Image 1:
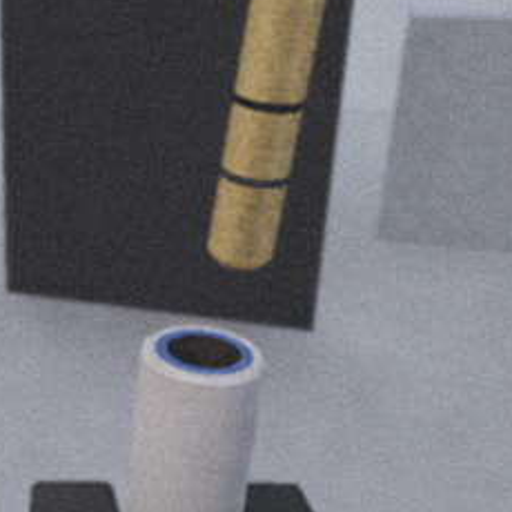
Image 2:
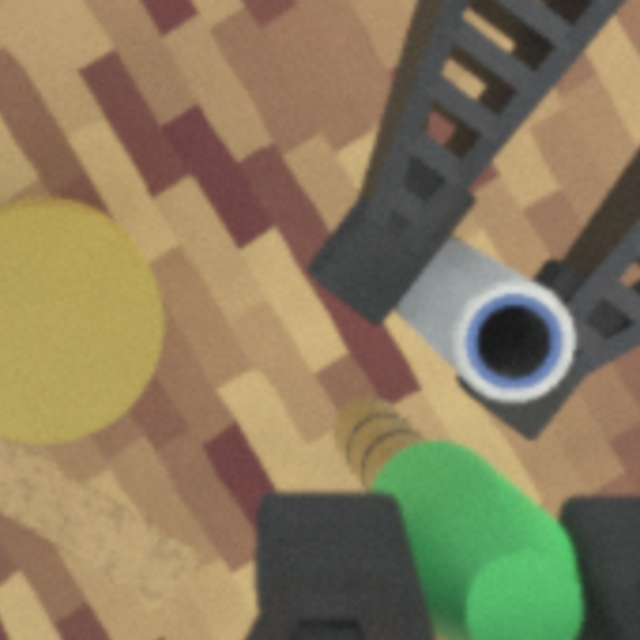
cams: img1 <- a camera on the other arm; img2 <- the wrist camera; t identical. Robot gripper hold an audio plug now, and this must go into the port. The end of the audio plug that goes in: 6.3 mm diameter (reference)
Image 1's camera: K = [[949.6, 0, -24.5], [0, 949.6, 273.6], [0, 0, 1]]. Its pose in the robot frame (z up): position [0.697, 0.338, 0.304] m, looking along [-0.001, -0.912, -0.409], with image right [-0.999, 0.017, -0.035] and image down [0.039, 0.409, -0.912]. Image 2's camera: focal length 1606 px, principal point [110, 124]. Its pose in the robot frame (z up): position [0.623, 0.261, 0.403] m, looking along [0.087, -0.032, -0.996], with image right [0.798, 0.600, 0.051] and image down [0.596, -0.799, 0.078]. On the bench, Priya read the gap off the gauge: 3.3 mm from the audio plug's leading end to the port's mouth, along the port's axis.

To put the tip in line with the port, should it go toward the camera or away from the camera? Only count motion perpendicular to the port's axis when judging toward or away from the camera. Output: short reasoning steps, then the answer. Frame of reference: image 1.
Image 1: tip at [238, 259], port at [203, 351]
Image 2: tip at [367, 431], port at [513, 341]
Let g be the gap along the axis, d the offset away from image 1's camera, and s the offset to the right in image 1
s ≈ 2.0 mm
In image 1 it looks 10.0 mm out along the axis: 0.89 g + 0.45 d - 0.01 s = 10.0
In image 2 it looks 14.2 mm across the axis (down is positive): 0.96 d - 0.29 s = 14.2
Solving: g = 3.5 mm, d = 15.4 mm
Final answer: toward

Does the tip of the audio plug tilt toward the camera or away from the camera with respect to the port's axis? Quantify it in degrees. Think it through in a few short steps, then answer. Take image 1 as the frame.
Tip at [238, 259]
20 mm back along its center line: [274, 68]
If it were straight, that would be at [265, 65]
The difference has a component of 1.5 px toward the camera
At about 1.91 px/mm, that's 1.5 / 1.91 = 0.8 mm
Its rear end leans asin(0.8 / 20) = 2° that way, so its tip points away from the camera
Final answer: away, 2 deg

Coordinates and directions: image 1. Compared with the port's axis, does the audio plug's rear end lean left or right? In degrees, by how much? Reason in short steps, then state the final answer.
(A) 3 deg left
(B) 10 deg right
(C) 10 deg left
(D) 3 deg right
Tip at [238, 259]
20 mm back along its center line: [274, 68]
If it were straight, that would be at [265, 65]
The difference has a component of 9.5 px right
At about 10.94 px/mm, that's 9.5 / 10.94 = 0.9 mm
Its rear end leans asin(0.9 / 20) = 3° that way, so its tip points left
Final answer: D

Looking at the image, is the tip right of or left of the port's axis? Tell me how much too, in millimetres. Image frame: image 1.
right, 2.0 mm
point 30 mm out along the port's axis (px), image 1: [247, 14]
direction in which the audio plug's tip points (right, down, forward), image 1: [-0.05, 0.90, 0.44]
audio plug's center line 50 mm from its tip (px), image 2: [509, 594]
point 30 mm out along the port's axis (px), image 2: [617, 421]
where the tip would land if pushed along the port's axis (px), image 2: [361, 422]
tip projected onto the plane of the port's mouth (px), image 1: [233, 288]
